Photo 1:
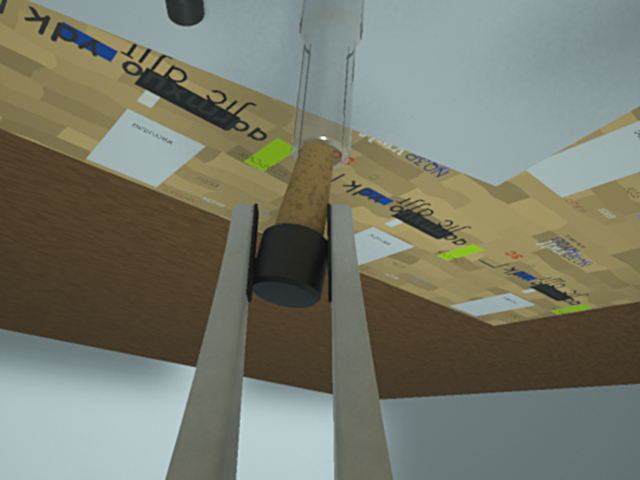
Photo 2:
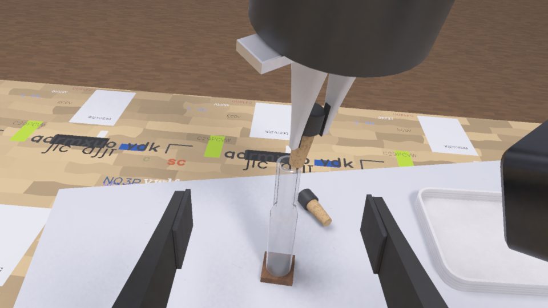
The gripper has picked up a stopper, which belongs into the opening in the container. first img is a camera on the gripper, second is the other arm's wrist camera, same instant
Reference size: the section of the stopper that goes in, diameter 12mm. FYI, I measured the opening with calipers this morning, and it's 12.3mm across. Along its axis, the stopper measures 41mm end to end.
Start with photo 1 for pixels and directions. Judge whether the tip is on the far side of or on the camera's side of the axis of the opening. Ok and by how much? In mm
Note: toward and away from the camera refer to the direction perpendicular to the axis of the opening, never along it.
6 mm to the camera's side
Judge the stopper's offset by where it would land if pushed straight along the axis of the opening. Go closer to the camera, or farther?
Farther.
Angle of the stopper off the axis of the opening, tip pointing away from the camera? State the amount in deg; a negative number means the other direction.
+3
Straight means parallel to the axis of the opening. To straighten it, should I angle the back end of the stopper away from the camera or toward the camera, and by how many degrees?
Away from the camera, 3 degrees
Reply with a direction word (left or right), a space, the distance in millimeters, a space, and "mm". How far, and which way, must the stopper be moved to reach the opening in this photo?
right 1 mm
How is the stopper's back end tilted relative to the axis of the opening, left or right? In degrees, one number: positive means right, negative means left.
-7
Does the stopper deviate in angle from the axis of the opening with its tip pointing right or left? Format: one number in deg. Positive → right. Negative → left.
+7
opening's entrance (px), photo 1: (320, 155)
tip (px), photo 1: (317, 154)
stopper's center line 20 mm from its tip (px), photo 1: (302, 218)
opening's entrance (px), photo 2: (289, 163)
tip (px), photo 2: (296, 163)
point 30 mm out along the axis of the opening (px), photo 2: (293, 124)
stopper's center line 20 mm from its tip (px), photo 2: (303, 137)
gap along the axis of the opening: 4 mm
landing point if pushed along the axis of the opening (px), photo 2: (295, 167)
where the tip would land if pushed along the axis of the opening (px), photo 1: (318, 143)
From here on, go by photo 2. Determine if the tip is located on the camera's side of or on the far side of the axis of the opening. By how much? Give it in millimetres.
4 mm to the camera's side
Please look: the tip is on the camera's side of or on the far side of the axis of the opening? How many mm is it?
4 mm to the camera's side
